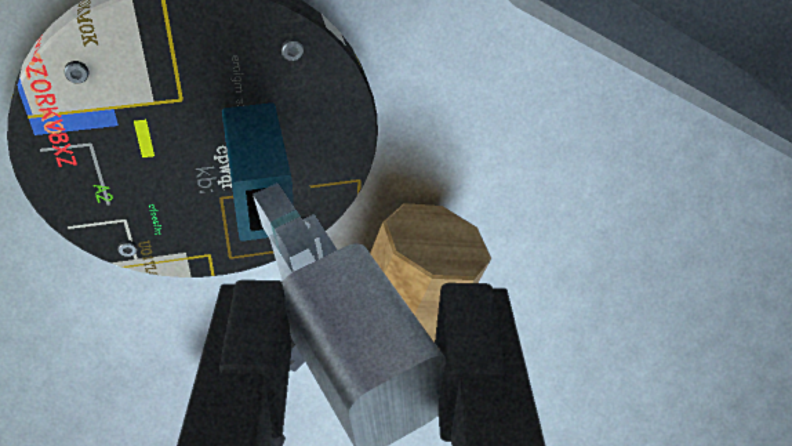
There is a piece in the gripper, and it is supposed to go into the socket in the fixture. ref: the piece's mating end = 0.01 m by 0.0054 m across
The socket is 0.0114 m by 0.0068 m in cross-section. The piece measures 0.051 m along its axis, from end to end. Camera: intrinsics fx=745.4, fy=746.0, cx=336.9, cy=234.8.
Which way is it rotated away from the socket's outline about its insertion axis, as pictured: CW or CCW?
CCW
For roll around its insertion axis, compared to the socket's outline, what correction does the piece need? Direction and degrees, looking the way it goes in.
Clockwise 8°
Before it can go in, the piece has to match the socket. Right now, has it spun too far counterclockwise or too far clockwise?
counterclockwise
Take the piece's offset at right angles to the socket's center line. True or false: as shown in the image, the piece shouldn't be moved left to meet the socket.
False
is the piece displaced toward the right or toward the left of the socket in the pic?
toward the right
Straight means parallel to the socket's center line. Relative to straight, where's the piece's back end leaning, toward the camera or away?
It's leaning away from the camera.
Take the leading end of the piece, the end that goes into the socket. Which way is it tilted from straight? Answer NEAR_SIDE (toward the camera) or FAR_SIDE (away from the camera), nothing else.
NEAR_SIDE
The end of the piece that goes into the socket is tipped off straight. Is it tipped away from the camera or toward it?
toward
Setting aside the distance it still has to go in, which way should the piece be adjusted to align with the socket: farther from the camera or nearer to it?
Farther
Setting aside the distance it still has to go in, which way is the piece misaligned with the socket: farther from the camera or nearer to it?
Nearer
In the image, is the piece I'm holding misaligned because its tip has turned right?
No
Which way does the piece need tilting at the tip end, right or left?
Right
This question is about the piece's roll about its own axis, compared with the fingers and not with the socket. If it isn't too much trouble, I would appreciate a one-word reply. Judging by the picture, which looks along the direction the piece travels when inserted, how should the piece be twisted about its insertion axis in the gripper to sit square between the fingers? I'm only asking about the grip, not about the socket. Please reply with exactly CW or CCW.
CW
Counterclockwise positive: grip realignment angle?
-6°
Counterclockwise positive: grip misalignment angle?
+6°
